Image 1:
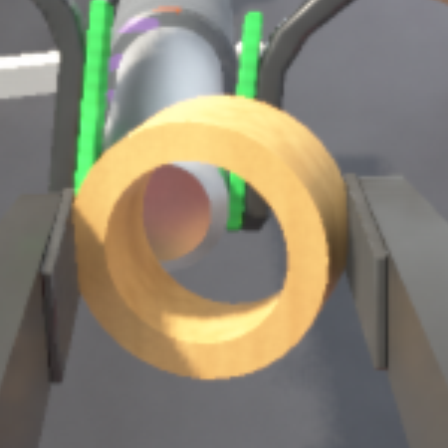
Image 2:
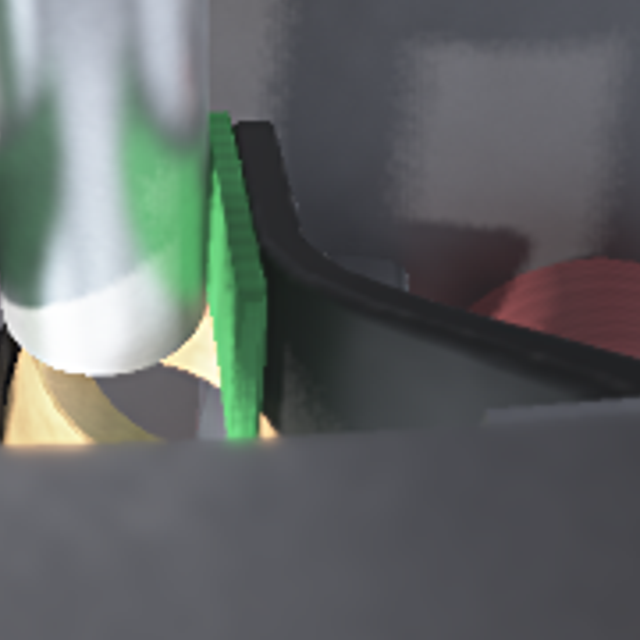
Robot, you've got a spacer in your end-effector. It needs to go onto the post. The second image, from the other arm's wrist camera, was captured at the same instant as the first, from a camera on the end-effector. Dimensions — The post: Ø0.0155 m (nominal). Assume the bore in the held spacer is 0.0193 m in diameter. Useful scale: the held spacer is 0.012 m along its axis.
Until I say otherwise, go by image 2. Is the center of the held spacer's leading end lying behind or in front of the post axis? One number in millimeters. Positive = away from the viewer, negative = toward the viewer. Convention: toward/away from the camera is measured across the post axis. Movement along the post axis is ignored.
-1.0

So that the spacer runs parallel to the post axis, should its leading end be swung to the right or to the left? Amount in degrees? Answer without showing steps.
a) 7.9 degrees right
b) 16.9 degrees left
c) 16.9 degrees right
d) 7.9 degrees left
b

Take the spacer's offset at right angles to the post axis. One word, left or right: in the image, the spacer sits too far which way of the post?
right

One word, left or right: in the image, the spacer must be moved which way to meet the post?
left
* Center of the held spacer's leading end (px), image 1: (227, 219)
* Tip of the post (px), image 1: (159, 212)
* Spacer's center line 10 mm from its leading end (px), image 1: (200, 247)
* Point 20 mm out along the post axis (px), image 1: (154, 276)
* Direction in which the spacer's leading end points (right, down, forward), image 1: [0.36, -0.35, 0.86]
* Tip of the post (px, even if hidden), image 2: (105, 315)
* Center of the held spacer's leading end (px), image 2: (202, 356)
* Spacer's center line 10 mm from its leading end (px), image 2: (167, 433)
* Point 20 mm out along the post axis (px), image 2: (116, 471)
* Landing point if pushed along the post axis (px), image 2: (202, 322)
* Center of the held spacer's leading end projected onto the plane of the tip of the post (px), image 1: (226, 208)

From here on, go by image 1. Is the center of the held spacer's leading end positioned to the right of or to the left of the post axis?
Right

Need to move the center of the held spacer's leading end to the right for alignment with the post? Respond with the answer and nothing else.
No
